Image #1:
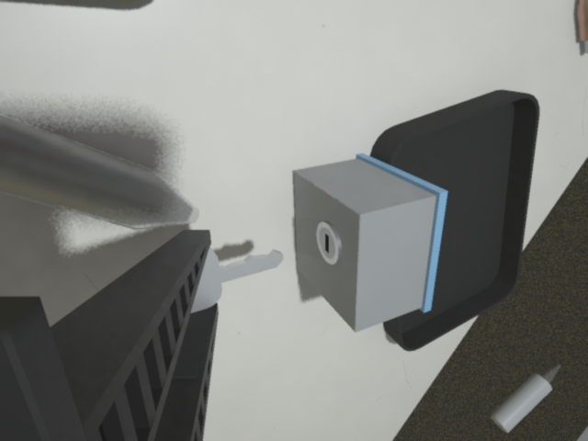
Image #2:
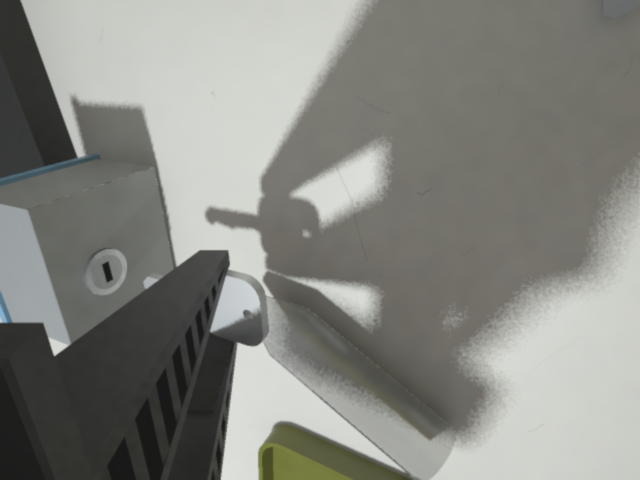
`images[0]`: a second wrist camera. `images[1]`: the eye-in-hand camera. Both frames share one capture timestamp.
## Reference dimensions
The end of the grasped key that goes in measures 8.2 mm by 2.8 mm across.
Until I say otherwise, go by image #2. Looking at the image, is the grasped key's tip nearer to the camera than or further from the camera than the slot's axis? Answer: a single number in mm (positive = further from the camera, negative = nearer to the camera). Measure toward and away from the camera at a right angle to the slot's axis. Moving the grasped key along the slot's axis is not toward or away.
0
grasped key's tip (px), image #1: (281, 255)
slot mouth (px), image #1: (327, 243)
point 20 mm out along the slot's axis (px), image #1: (285, 254)
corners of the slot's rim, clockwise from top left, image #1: (325, 232), (328, 236), (328, 253), (325, 250)
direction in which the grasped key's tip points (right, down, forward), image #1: [0.90, -0.21, 0.39]
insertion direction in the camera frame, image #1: [0.90, -0.21, 0.38]
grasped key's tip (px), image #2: (146, 282)
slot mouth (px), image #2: (107, 272)
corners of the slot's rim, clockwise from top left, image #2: (101, 264), (108, 260), (113, 279), (106, 283)
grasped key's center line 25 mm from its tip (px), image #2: (197, 296)
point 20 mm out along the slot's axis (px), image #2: (143, 282)
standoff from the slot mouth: 21 mm
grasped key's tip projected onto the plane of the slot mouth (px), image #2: (107, 272)
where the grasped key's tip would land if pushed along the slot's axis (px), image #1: (327, 243)
